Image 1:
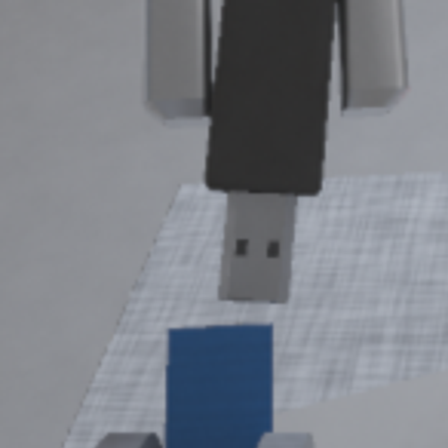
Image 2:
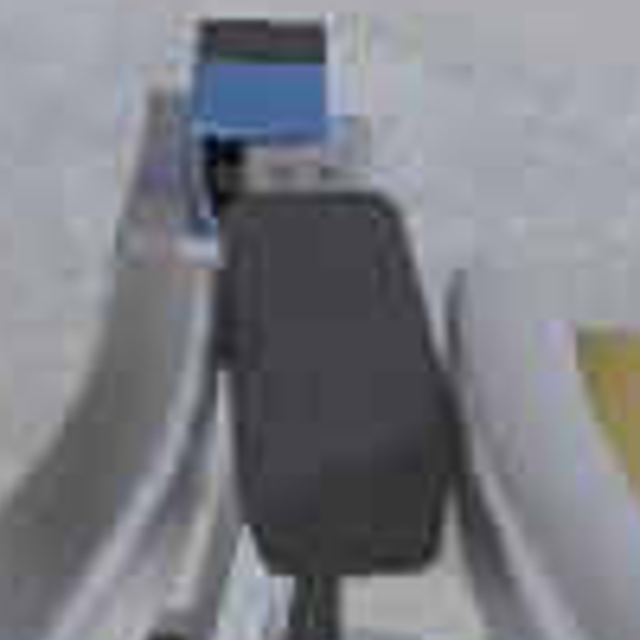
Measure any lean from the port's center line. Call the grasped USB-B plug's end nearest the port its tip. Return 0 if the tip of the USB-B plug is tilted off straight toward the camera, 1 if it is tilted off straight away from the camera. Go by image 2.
0
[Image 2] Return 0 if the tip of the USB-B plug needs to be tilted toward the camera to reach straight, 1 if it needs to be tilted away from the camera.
1
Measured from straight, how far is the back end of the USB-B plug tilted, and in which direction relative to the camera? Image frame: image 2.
3°, away from the camera
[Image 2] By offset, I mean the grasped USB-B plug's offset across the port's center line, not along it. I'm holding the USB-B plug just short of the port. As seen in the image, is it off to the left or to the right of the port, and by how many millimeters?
To the right, 3.4 mm
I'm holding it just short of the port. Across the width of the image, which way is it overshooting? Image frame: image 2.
To the right.
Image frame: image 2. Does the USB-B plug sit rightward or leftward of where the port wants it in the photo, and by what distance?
Rightward, 3.4 mm
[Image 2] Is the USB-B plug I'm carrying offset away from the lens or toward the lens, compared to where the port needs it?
It's offset toward the lens.
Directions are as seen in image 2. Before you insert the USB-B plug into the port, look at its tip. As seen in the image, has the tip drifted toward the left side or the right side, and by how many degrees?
The left side, 5 degrees
